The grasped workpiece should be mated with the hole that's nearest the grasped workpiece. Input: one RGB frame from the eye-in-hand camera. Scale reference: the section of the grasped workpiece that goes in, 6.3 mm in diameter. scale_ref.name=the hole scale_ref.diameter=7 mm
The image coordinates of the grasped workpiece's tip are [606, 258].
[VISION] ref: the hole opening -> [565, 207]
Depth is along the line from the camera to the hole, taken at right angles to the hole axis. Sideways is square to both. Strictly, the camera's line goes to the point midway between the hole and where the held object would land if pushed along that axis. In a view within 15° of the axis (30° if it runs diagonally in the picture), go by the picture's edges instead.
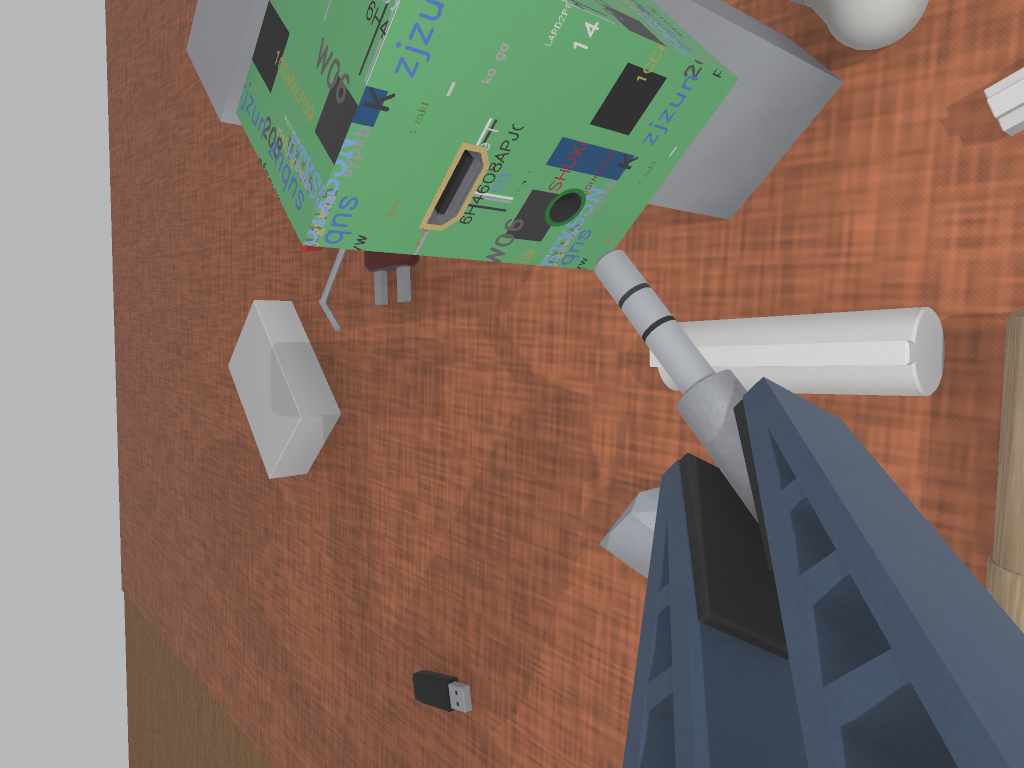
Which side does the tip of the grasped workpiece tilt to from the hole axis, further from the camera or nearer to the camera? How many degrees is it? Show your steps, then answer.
If it were straight, the grasped workpiece would be seen about 58° from end-on
It's seen about 63° from end-on
Its tail end leans 63 - 58 = 5° further from the camera, so its tip points nearer to the camera
Final answer: 5 degrees nearer

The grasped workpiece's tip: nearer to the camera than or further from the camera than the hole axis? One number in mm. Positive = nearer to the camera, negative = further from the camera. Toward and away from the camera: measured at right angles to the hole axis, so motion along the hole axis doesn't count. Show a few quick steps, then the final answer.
Tip at [606, 258], hole at [565, 207]
Gap along the axis ≈ 13.8 mm
Pushed straight in, it lands at [568, 210]
Its miss has a component of 3.5 px further from the camera
Scale that way ≈ 3.18 px/mm
Offset = 3.5 / 3.18 = 1.1 mm
Final answer: -1.1

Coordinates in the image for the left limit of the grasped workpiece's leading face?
[596, 266]

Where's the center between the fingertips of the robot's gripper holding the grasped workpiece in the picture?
[746, 448]

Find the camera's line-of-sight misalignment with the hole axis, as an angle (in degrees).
53

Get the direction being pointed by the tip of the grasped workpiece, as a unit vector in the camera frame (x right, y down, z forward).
[-0.48, -0.79, 0.39]

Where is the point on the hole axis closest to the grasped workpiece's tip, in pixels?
[604, 256]

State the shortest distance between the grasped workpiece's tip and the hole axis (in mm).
1.1
